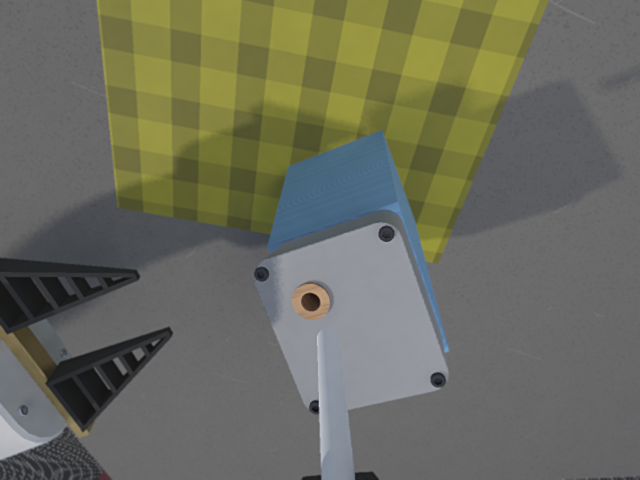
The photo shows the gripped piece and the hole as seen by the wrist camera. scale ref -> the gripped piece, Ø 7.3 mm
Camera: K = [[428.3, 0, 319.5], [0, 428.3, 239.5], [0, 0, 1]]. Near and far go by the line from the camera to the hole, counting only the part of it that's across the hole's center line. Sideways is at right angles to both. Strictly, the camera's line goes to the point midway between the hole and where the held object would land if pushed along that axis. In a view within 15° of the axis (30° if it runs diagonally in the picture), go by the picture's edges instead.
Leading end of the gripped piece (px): (328, 337)
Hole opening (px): (310, 302)
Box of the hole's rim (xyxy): [300, 292, 320, 311]
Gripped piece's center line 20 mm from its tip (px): (331, 379)
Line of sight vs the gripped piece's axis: 36°
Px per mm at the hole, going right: 2.3
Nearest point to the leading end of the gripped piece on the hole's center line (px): (282, 351)
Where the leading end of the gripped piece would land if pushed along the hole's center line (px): (346, 290)
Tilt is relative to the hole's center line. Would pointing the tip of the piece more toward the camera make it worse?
Yes
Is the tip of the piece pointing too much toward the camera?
Yes
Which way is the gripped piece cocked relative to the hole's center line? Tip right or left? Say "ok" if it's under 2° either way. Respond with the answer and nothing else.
Left
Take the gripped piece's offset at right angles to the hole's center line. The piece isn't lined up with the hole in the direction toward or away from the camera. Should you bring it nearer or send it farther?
Farther
